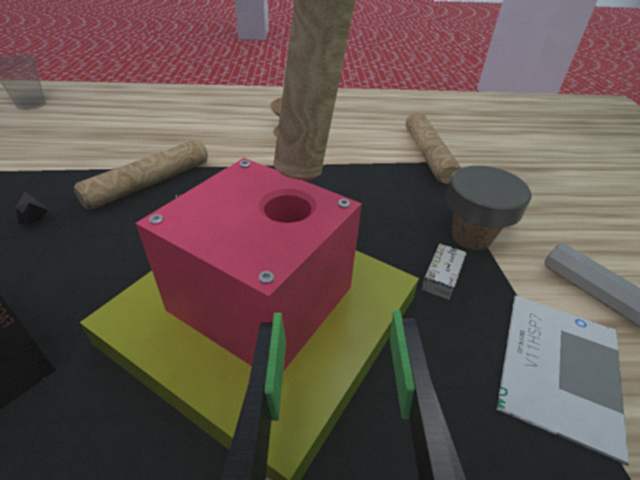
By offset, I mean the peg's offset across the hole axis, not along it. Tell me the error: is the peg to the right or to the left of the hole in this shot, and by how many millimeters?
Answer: To the right, 3.9 millimeters
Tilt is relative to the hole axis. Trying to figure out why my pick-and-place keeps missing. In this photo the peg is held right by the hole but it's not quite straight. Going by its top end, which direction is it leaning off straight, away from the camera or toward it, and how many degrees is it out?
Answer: Away from the camera, 9°
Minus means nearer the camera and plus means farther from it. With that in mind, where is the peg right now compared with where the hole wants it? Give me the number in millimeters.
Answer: +3.8 mm
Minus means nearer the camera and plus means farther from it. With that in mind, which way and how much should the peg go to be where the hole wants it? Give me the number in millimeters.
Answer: -3.8 mm
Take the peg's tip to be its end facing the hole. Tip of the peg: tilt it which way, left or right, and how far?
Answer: 9° to the right
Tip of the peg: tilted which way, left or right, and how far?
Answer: 9° to the left
